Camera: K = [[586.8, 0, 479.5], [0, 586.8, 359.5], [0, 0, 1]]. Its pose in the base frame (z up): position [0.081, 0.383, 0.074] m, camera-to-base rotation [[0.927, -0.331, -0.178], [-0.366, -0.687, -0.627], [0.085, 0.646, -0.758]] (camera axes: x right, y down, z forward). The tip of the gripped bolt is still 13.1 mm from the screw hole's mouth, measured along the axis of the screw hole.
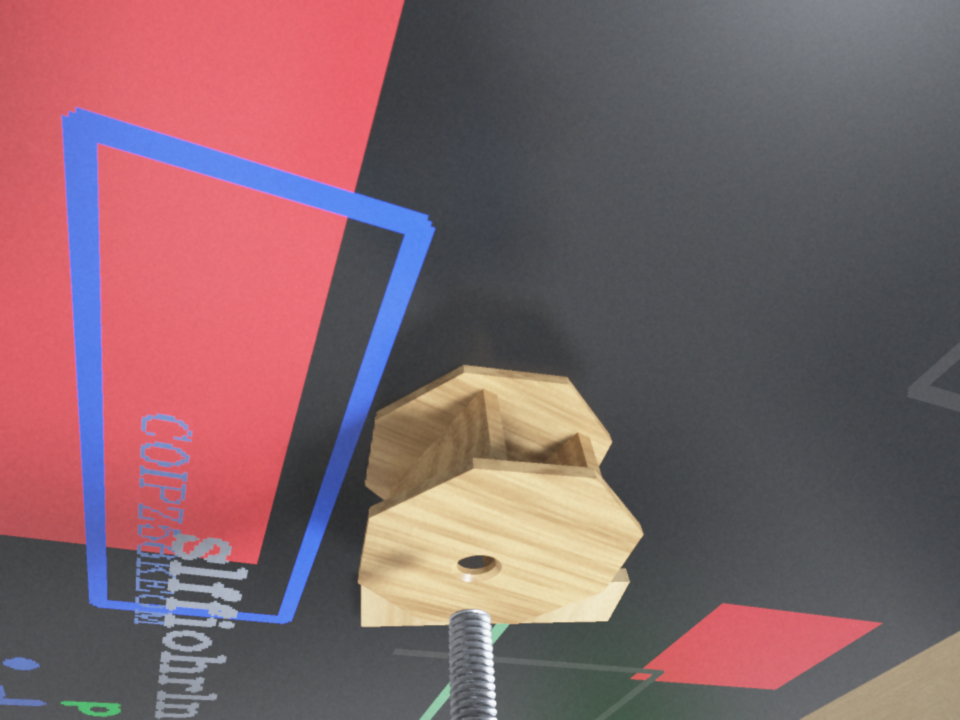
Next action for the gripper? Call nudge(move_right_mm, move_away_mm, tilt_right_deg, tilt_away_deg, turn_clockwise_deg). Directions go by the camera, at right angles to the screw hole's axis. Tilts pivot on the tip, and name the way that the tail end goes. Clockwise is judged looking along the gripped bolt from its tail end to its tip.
nudge(1.7, 10.1, 2, 0, 0)
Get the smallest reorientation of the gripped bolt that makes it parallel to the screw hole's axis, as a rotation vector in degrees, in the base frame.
[1, 2, 0]
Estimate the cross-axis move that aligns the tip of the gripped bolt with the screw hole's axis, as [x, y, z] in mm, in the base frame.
[-1.8, -10.1, 0.0]
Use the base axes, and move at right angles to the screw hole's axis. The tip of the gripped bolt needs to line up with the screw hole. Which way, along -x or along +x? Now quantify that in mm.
2 mm -x
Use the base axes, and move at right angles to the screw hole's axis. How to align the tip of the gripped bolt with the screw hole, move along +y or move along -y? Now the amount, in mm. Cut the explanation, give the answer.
10 mm -y
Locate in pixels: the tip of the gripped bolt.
(469, 617)
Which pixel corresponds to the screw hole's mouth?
(476, 568)
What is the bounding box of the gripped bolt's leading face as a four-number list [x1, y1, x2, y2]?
[449, 607, 490, 627]
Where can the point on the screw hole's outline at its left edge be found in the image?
(456, 570)
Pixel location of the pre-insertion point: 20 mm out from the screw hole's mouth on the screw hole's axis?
(488, 697)
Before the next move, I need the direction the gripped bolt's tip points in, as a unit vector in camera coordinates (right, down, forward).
[-0.05, -0.65, 0.76]
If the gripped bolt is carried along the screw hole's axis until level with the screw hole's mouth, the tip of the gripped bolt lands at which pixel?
(463, 535)
